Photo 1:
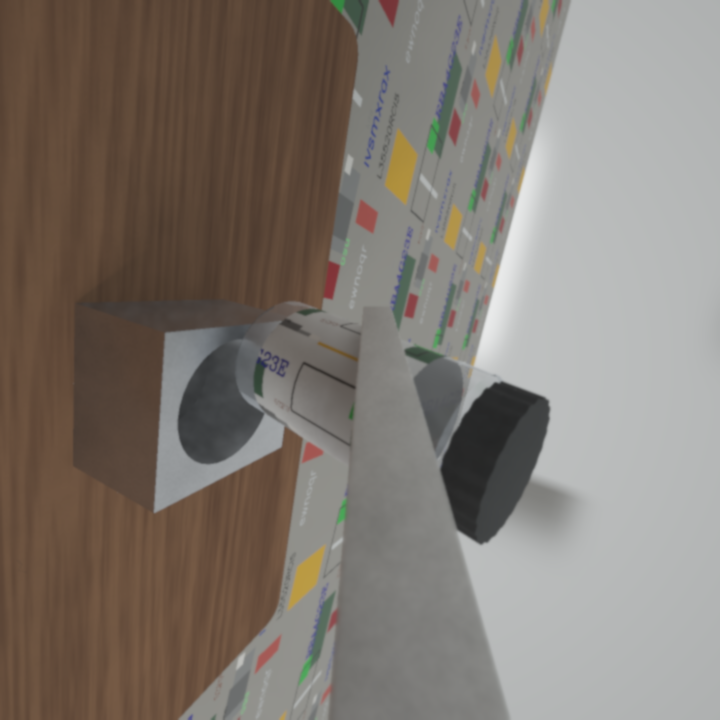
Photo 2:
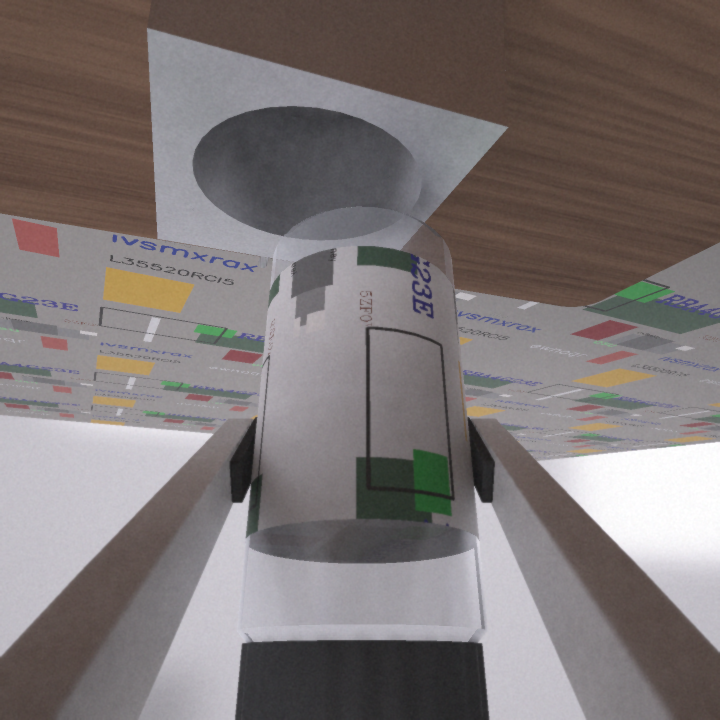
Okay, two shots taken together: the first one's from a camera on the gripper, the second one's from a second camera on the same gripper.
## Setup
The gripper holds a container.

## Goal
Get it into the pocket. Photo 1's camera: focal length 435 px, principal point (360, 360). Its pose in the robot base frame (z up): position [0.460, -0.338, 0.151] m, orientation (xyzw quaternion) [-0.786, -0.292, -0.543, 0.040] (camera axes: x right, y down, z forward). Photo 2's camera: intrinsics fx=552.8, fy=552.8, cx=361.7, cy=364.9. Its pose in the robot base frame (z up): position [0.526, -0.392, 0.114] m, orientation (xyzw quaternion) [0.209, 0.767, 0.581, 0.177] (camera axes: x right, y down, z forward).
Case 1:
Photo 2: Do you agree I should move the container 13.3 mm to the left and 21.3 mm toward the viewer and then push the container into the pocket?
Not yet. Tilt the container's rear end 13.2 deg away from the viewer, pivoting on its leading end. Then make that move, and guide it straight in.
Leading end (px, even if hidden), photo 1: (280, 355)
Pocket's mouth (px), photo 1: (230, 402)
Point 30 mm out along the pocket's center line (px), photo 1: (295, 427)
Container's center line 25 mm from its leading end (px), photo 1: (324, 376)
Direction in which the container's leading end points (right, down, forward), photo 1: [-0.75, -0.32, 0.58]
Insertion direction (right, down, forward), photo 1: [-0.88, -0.25, 0.41]
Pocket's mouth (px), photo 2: (309, 186)
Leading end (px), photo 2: (362, 265)
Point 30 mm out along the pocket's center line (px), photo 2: (301, 315)
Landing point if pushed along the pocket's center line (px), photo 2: (363, 236)
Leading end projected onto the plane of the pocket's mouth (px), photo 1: (265, 350)
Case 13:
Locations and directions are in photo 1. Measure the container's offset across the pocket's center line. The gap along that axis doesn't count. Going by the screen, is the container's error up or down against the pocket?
The error is up on the screen.
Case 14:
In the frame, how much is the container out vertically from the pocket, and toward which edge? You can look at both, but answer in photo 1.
23.5 mm, toward the top edge
